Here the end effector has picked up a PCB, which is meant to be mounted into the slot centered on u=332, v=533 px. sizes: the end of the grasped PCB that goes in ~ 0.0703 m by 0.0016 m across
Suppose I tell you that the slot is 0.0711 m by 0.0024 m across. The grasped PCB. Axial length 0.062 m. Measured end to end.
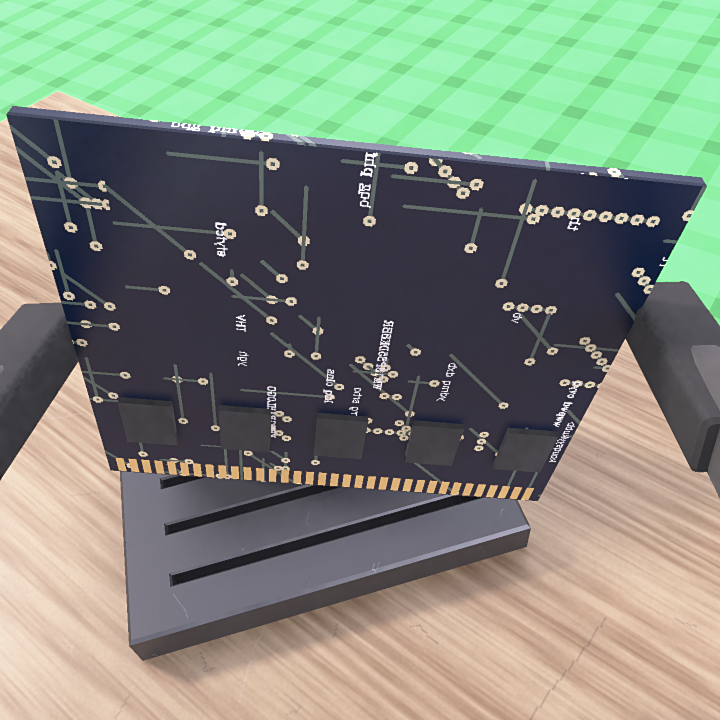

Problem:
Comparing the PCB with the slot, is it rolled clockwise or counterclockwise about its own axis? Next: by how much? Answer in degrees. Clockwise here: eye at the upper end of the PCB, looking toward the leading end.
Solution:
17 degrees clockwise
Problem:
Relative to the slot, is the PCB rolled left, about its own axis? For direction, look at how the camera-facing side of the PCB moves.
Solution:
Yes
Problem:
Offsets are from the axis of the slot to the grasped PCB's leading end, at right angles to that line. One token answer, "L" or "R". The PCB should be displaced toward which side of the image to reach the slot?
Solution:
L
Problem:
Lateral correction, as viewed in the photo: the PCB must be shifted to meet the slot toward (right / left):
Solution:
Left
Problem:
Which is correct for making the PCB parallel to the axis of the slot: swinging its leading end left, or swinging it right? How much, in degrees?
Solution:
10 degrees right
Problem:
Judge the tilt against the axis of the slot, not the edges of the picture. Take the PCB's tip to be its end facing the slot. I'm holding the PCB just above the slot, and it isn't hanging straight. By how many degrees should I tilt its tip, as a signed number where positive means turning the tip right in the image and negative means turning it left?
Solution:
10°
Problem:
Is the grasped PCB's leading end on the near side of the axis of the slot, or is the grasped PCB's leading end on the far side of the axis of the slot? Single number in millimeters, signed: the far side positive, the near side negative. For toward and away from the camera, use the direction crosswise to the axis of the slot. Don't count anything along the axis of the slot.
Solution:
-13
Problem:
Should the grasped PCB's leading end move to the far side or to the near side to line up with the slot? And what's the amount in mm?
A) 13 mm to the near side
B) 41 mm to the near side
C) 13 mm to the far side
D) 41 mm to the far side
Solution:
C
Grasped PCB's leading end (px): (328, 482)
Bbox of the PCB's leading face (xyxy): [119, 463, 529, 501]
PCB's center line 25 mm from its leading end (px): (340, 384)
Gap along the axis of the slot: 40 mm
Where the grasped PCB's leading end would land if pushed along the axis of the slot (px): (349, 585)
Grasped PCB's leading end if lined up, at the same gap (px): (309, 425)
